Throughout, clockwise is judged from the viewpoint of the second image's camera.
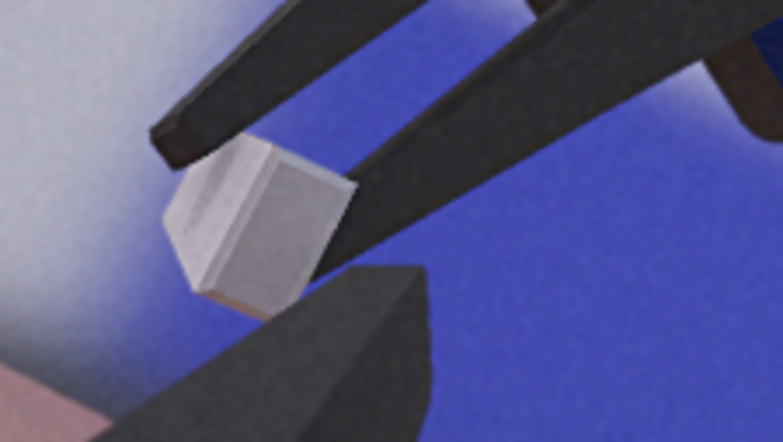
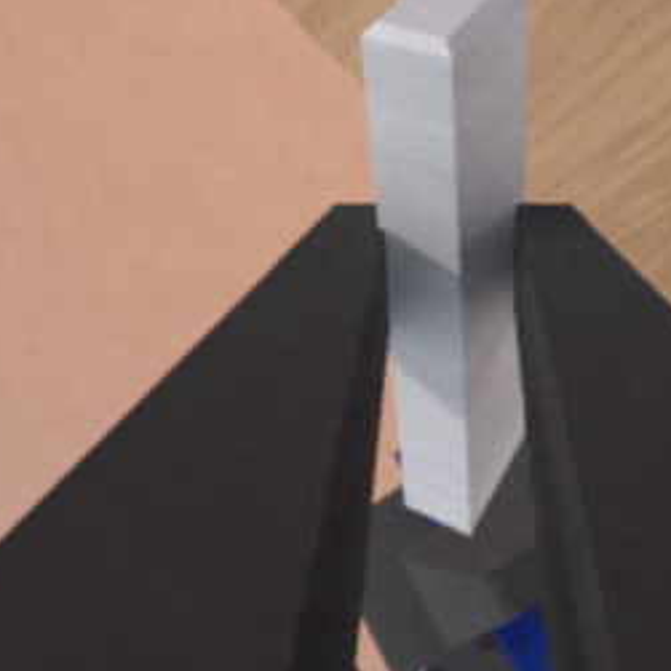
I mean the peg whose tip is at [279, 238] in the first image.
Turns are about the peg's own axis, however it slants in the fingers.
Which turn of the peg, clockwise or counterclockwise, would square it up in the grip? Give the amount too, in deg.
Counterclockwise, 27.8°
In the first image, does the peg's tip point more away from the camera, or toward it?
Toward
